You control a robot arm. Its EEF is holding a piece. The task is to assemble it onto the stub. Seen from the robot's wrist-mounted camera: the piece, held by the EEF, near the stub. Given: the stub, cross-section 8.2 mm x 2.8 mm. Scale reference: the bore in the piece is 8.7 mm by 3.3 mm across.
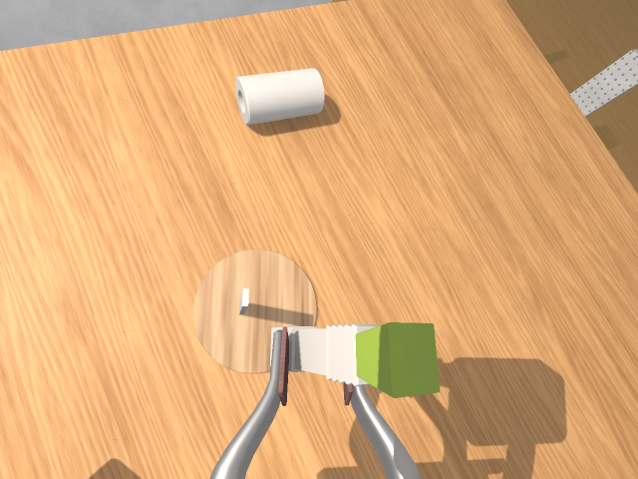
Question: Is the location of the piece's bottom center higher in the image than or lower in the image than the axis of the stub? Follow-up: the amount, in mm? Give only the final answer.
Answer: 22 mm lower
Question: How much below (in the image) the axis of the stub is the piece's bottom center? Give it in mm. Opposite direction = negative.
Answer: +22
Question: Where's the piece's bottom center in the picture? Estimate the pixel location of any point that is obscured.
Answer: [282, 346]
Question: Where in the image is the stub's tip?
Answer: [245, 297]
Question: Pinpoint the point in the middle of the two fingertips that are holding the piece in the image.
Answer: [315, 336]
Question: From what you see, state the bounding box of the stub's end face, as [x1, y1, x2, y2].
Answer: [242, 288, 249, 306]
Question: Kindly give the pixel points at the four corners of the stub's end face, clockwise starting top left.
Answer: [243, 288], [249, 288], [248, 306], [242, 306]
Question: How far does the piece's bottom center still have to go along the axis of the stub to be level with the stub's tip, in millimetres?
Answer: Hard to tell when looking along the axis: about 0 to 8 mm. A look from the side would settle it.
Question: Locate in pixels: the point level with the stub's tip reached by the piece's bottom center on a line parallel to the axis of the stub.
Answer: [280, 346]
